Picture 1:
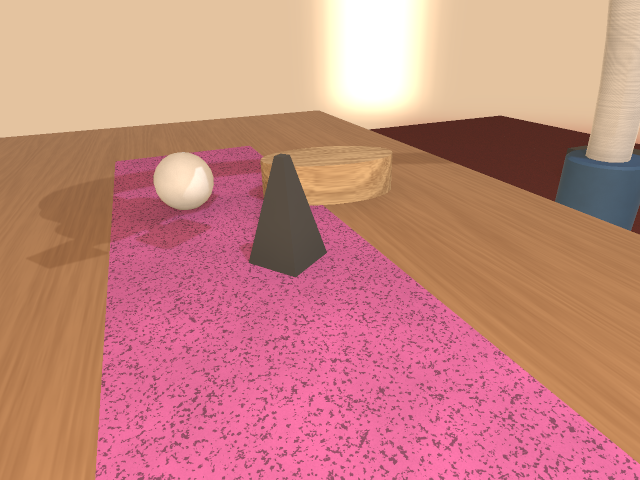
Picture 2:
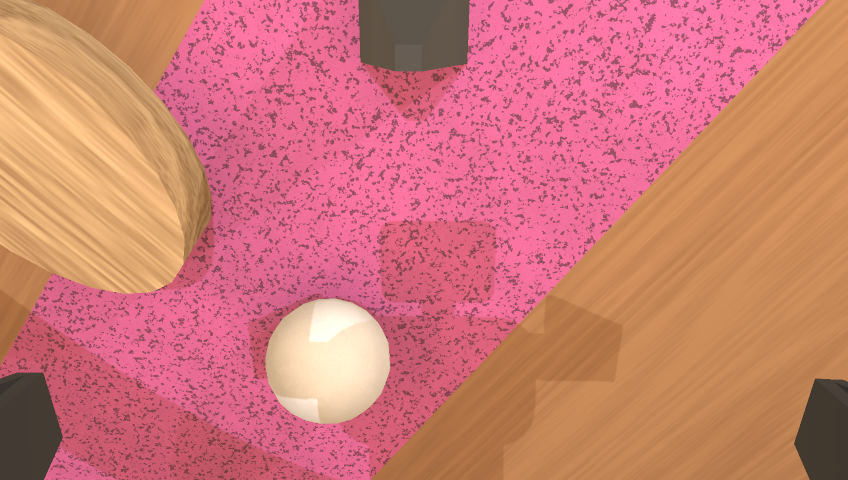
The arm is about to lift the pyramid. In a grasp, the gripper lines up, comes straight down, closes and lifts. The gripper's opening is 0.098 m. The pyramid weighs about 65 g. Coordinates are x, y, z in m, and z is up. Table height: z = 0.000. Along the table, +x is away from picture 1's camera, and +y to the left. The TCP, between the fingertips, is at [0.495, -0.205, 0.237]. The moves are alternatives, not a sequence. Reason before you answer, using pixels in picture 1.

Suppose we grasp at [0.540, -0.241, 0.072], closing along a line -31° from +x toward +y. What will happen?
Open fingertips: [284, 171] and [346, 143]
Their height above the table: 0.072 m
Way in: a finger hits the pyramid at [278, 154].
Answer: A finger hits the pyramid on the way in.

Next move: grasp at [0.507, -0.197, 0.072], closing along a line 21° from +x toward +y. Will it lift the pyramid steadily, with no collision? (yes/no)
Open fingertips: [247, 154] and [278, 187]
Their height above the table: 0.072 m
Way in: clear.
The fingers overlap it by 0.007 m from their tips.
They only catch its edge, so the first finger pushes it aside.
Answer: no

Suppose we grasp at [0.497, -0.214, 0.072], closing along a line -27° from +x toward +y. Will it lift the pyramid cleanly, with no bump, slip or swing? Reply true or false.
Open fingertips: [241, 192] and [311, 156]
Their height above the table: 0.072 m
Way in: clear.
The fingers overlap it by 0.012 m from their tips.
Width at the pads: 0.014 m
Once gripped, the pads press on it about 15° from head-on.
Weight: about 65 g
Center of mass: [286, 229], 0.002 m horizontally from the middle of where it's gripped
The pads can hold that.
Answer: true

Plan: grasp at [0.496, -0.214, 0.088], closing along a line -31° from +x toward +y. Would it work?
Open fingertips: [235, 168] and [316, 137]
Their height above the table: 0.088 m
Way in: clear.
Between the pads: nothing. They close 0.003 m short of it.
Answer: No.

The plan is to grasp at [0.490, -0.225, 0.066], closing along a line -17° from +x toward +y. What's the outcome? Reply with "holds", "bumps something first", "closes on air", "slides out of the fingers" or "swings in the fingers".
Open fingertips: [270, 205] and [316, 163]
Their height above the table: 0.066 m
Way in: clear.
The fingers overlap it by 0.012 m from their tips.
They meet a corner or a slope.
That's too steep for friction to hold.
Answer: slides out of the fingers
